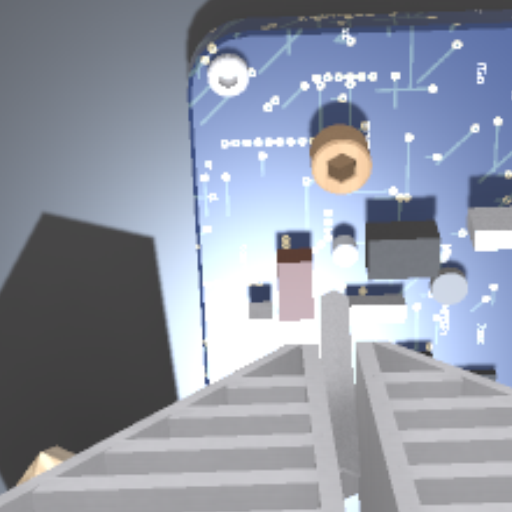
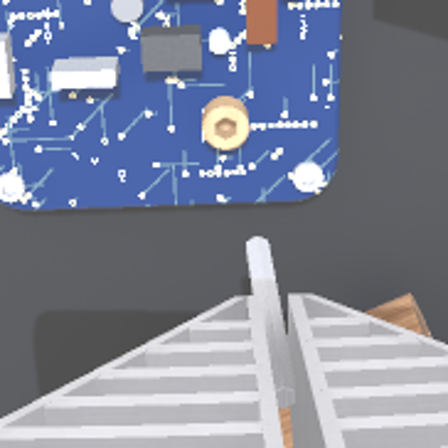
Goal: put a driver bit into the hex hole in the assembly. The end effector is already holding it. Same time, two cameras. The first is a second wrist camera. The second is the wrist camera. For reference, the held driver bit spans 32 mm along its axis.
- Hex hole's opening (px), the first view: (341,168)
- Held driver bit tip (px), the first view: (334,302)
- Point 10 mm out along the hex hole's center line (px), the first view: (347,202)
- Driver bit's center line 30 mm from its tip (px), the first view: (342,472)
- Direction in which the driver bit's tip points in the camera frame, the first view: [0.02, -0.47, 0.88]
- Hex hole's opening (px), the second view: (225,129)
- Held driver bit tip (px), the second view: (257,245)
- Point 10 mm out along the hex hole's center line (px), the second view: (227,154)
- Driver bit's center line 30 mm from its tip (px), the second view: (281,388)
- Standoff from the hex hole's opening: 36.4 mm
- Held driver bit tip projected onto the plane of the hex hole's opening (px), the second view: (246,137)
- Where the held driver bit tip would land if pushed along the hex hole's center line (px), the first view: (316,157)
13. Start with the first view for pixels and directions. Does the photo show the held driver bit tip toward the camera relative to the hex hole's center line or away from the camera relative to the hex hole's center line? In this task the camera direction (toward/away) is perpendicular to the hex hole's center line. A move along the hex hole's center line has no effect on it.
Toward
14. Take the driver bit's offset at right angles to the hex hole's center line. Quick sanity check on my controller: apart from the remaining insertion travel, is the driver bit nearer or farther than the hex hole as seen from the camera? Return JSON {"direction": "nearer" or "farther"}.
{"direction": "nearer"}
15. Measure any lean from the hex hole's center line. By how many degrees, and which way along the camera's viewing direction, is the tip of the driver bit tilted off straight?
2° away from the camera
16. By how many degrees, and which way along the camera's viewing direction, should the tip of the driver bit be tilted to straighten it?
2° toward the camera
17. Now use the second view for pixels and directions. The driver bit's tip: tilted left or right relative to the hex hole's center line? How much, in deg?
Left, 2°
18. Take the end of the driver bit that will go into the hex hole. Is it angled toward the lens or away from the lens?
Toward the lens
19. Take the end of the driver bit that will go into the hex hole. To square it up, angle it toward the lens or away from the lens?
Away from the lens
